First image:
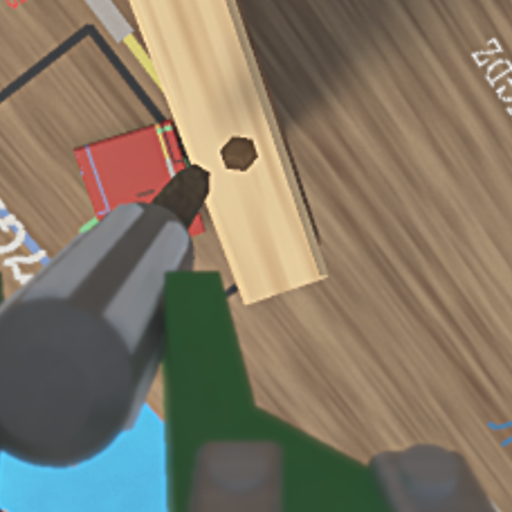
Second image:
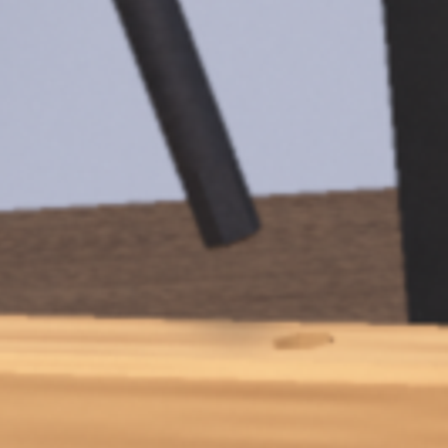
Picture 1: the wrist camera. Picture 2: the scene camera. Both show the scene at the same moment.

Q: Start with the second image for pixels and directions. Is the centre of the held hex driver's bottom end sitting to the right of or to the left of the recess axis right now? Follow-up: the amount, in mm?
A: 7.2 mm left
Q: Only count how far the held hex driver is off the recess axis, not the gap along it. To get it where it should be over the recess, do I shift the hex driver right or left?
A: right
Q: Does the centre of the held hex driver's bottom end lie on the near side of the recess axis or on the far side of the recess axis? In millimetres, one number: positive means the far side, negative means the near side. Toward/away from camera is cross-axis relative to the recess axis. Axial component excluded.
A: -7.3
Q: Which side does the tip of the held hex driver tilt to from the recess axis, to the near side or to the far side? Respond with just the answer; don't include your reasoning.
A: Near side
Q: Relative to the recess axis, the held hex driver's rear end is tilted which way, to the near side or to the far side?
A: Far side
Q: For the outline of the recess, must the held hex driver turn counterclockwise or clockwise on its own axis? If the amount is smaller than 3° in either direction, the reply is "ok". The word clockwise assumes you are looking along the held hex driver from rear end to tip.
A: Counterclockwise
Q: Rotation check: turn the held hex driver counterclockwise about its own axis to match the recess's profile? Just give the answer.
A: Yes
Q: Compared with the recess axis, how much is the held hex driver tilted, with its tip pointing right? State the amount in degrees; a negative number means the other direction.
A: 15
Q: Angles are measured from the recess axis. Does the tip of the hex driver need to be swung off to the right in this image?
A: No.
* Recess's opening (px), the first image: [239, 153]
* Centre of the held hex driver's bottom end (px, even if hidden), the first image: [193, 181]
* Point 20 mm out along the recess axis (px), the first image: [247, 187]
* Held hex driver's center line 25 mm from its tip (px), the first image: [182, 197]
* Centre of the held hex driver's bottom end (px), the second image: [235, 240]
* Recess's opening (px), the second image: [302, 341]
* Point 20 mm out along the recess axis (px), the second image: [289, 186]
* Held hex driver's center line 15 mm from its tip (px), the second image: [192, 126]
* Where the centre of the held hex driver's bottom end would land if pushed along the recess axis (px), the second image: [246, 363]
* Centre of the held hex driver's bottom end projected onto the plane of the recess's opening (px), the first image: [190, 155]
